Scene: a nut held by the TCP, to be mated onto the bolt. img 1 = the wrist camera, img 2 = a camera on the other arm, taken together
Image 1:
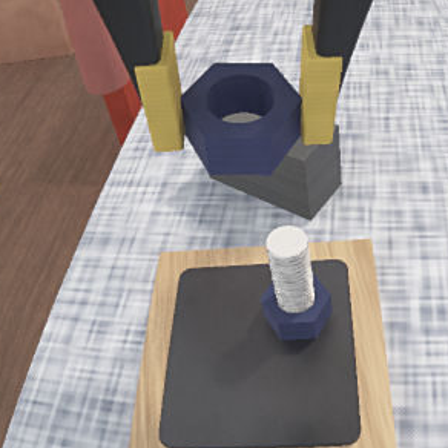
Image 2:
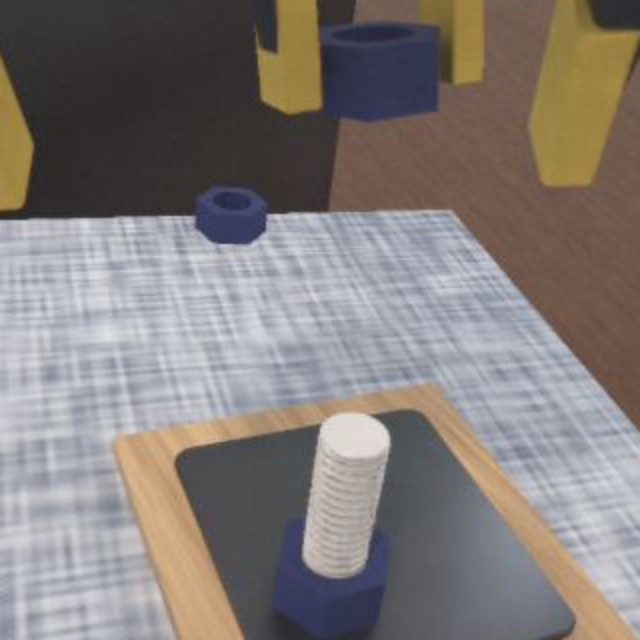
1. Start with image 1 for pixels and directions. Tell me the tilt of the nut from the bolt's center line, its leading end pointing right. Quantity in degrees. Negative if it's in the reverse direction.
-6

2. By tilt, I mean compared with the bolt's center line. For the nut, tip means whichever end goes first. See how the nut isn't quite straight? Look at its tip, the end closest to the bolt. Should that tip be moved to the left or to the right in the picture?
Right

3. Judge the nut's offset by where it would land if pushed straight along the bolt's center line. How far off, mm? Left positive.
9.4 mm

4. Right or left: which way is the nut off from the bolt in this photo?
It's off to the left.

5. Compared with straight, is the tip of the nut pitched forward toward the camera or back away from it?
The tip is pitched back away from the camera.

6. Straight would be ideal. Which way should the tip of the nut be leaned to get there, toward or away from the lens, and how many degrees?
Toward the lens, 10°

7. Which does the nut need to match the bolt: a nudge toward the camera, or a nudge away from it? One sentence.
It needs a nudge away from the camera.

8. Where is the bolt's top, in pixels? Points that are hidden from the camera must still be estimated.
(286, 240)

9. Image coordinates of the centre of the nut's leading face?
(242, 136)

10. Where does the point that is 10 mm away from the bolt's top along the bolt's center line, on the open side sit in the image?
(284, 226)

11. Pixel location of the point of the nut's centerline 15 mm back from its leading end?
(240, 102)

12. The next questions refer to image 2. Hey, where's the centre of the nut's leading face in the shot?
(375, 102)

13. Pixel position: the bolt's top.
(355, 433)

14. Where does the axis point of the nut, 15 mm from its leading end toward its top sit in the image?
(373, 42)

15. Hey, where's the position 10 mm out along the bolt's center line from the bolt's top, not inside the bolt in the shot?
(360, 404)

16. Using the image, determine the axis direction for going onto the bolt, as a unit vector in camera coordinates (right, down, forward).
[-0.15, 0.85, 0.51]

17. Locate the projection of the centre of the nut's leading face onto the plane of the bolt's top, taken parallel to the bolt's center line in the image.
(334, 372)

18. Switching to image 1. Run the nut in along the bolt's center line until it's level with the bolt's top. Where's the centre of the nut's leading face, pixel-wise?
(274, 290)
